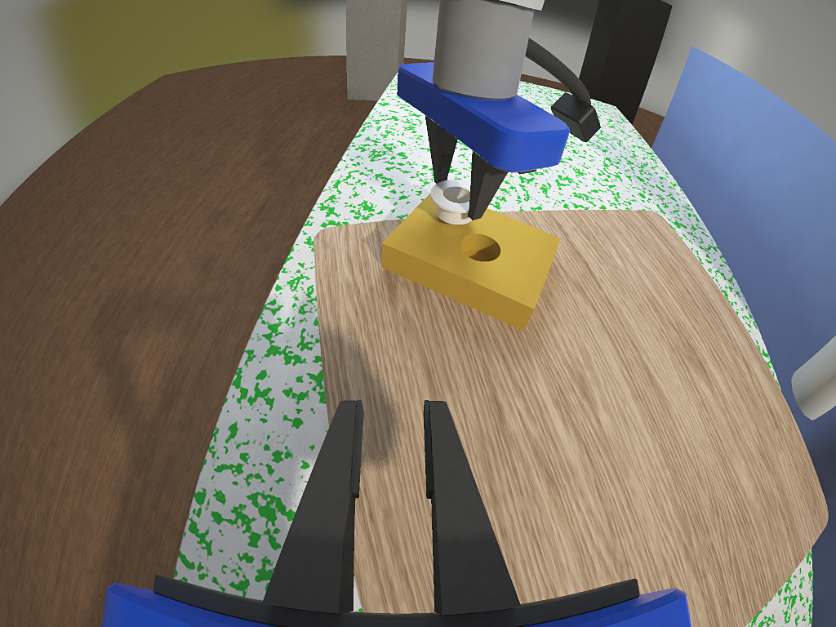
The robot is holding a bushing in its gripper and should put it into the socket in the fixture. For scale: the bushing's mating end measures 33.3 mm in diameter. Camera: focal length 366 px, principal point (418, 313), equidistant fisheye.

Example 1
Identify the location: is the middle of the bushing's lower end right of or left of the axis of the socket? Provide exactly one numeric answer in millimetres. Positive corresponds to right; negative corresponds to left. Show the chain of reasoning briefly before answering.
Leading end at (455, 212), socket at (480, 247)
Gap along the axis ≈ 8.6 mm
Pushed straight in, it lands at (453, 220)
Its miss has a component of 31.6 px left
Scale that way ≈ 1.19 px/mm
Offset = 31.6 / 1.19 = 26.6 mm
So: -26.6
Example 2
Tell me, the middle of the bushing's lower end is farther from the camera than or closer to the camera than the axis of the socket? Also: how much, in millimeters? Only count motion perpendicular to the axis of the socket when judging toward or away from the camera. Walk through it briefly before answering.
Leading end at (455, 212), socket at (480, 247)
Gap along the axis ≈ 8.6 mm
Pushed straight in, it lands at (453, 220)
Its miss has a component of 20.8 px farther from the camera
Scale that way ≈ 0.74 px/mm
Offset = 20.8 / 0.74 = 28.1 mm
So: Farther, 28.1 mm
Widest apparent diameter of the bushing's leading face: 39 px
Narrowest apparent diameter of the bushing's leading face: 23 px
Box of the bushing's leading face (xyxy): [435, 200, 474, 224]
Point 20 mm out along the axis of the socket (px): (485, 228)
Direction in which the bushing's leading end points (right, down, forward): [-0.05, 0.59, 0.80]
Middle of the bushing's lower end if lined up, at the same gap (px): (482, 239)
